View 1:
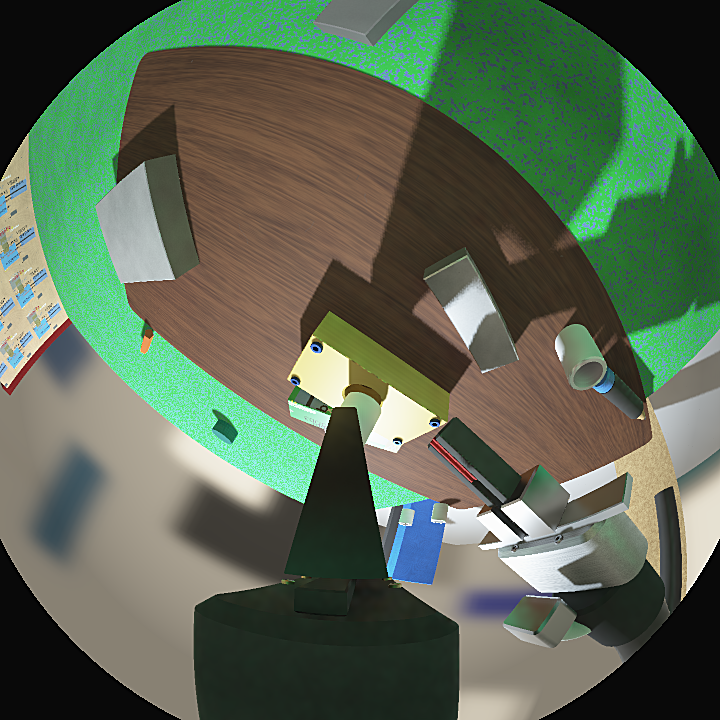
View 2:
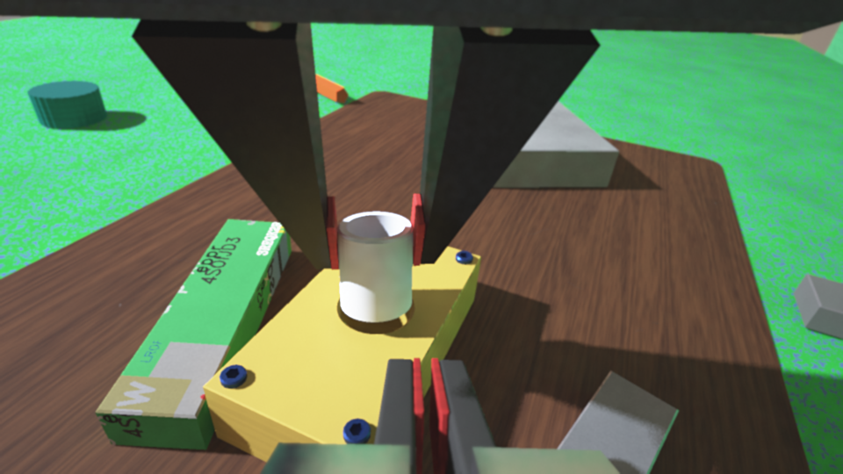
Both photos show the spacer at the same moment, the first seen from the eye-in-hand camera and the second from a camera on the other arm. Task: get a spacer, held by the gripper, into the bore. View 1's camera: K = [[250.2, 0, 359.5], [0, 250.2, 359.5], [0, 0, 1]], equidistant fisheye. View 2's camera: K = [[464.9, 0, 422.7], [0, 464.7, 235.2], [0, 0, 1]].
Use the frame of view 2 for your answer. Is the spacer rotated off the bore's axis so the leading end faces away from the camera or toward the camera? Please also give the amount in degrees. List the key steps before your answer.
If it were straight, the spacer would be seen about 48° from end-on
It's seen about 57° from end-on
Its tail end leans 57 - 48 = 9° away from the camera, so its leading end points toward the camera
=> 9° toward
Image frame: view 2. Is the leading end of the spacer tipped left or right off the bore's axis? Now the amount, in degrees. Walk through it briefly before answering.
Leading end at (376, 301)
20 mm back along its center line: (375, 245)
If it were straight, that would be at (378, 250)
The difference has a component of 2.5 px left
At about 3.35 px/mm, that's 2.5 / 3.35 = 0.7 mm
Its tail end leans asin(0.7 / 20) = 2° that way, so its leading end points right
=> 2° right
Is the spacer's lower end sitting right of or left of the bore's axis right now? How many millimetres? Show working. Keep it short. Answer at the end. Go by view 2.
Leading end at (376, 301), bore at (376, 306)
Gap along the axis ≈ 4.2 mm
Pushed straight in, it lands at (376, 311)
Its miss has a component of 0.4 px right
Scale that way ≈ 3.06 px/mm
Offset = 0.4 / 3.06 = 0.1 mm
=> 0.1 mm right
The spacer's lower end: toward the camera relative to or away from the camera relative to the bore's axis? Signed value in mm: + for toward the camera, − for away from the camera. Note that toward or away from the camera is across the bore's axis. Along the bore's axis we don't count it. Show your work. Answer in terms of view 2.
View 2: leading end at (376, 301), bore at (376, 306)
View 1: leading end at (363, 405), bore at (362, 398)
Let g be the gap along the axis, d the offset away from view 2's camera, and s the offset to the right in view 2
s ≈ 0.1 mm
In view 2 it looks 1.5 mm out along the axis: 0.74 g + 0.68 d = 1.5
In view 1 it looks 2.3 mm across the axis (right is positive): -0.99 d - 0.14 s = 2.3
Solving: g = 4.2 mm, d = -2.3 mm
=> 2.3
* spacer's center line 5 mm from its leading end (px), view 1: (360, 411)
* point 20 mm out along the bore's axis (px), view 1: (351, 426)
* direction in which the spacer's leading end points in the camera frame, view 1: [0.44, -0.64, 0.64]
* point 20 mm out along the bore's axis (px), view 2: (377, 257)
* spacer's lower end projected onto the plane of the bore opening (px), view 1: (365, 399)
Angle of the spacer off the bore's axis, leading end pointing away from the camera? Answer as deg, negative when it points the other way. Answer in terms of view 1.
-3
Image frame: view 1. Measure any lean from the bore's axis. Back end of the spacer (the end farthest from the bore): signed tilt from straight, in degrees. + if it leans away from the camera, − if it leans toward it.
3°
